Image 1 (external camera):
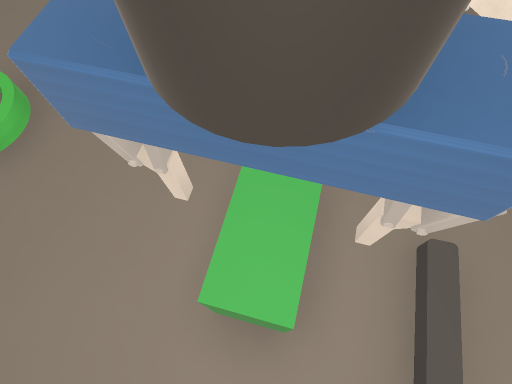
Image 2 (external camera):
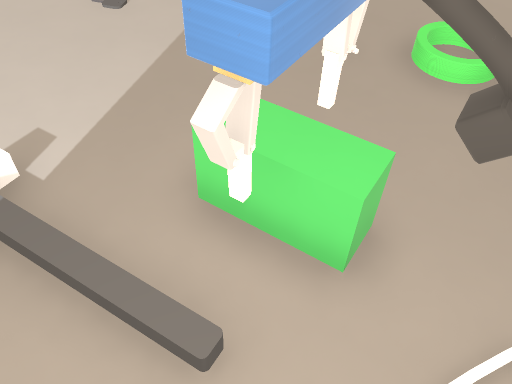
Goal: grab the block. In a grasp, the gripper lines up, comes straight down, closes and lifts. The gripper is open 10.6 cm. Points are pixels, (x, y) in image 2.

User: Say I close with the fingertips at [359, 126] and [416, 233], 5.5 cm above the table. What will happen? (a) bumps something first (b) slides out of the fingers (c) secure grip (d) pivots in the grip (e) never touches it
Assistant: b
